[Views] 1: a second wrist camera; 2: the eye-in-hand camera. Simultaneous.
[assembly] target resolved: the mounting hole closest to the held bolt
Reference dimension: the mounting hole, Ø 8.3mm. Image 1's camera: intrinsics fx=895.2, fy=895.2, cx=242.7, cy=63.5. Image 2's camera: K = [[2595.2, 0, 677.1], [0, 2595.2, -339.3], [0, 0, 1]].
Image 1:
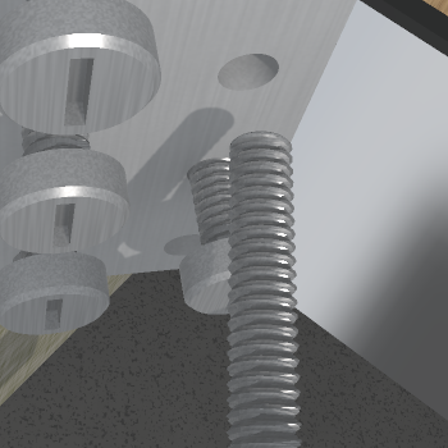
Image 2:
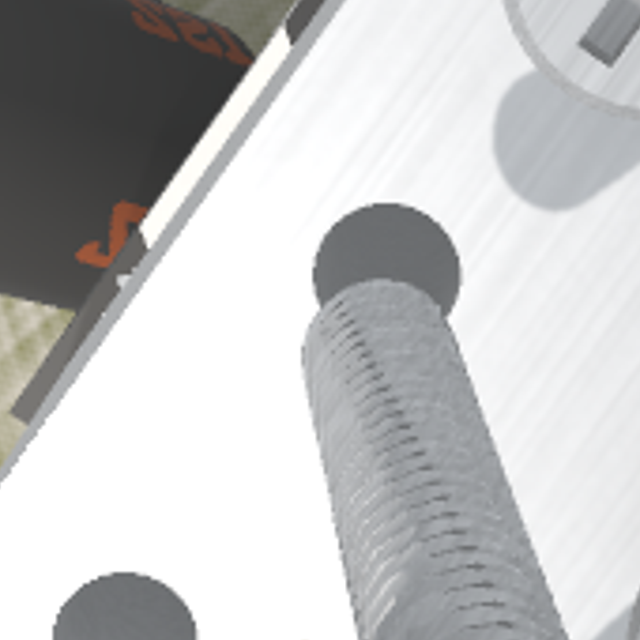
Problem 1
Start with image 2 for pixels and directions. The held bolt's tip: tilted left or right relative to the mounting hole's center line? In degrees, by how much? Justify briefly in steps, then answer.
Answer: Tip at (377, 349)
30 mm back along its center line: (452, 611)
If it were straight, that would be at (304, 594)
The difference has a component of 146.3 px right
At about 24.88 px/mm, that's 146.3 / 24.88 = 5.9 mm
Its rear end leans asin(5.9 / 30) = 11° that way, so its tip points left
Answer: 11° left
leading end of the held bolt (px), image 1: (260, 144)
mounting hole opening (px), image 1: (248, 72)
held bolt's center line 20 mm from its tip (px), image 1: (262, 302)
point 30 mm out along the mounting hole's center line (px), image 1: (300, 285)
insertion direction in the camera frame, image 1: [-0.19, -0.80, 0.57]
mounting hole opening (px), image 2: (386, 275)
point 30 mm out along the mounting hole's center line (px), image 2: (323, 477)
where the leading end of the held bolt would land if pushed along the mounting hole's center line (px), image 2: (397, 284)
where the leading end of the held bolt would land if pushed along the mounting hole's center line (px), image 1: (243, 72)

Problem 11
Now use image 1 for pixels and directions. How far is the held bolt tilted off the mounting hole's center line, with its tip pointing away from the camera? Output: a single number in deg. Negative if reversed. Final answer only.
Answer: -1
